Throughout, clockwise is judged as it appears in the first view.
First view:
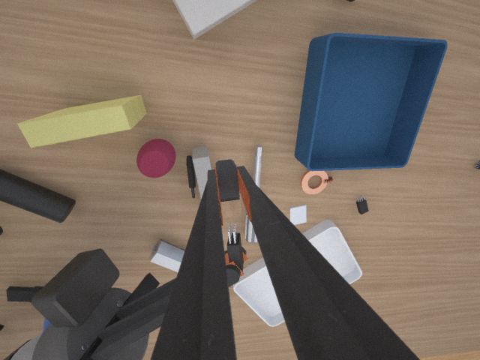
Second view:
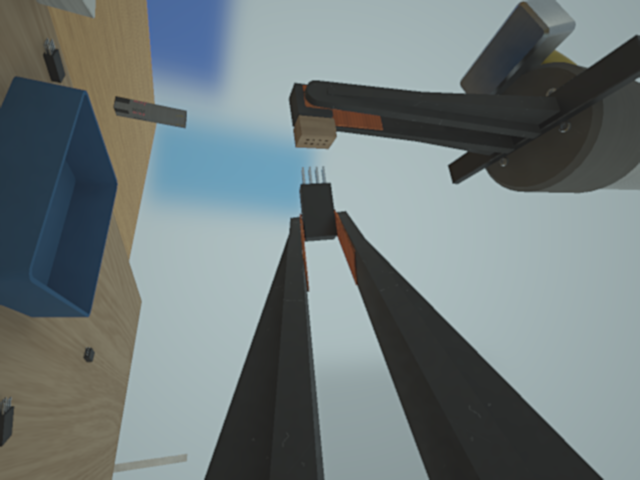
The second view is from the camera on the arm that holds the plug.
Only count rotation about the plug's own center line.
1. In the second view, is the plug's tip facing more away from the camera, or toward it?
away
